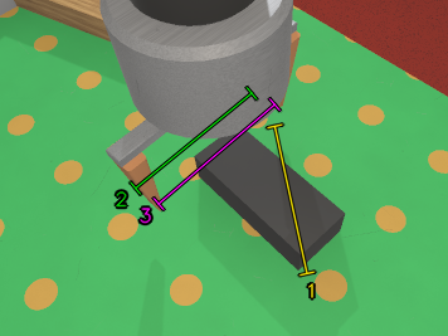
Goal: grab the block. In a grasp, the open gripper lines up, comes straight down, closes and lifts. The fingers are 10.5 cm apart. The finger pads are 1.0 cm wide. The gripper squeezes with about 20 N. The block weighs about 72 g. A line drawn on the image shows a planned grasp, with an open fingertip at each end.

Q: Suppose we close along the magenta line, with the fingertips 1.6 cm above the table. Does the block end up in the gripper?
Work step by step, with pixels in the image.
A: Open fingertips: [158, 203] and [274, 104]
Way in: clear.
The fingers overlap it by 0.8 cm from their tips.
Width at the pads: 3.7 cm
Once gripped, the pads press on it head-on.
Weight: about 72 g
Center of mass: [266, 193], 4.3 cm horizontally from the middle of where it's gripped
The pads can hold that.
Answer: Yes
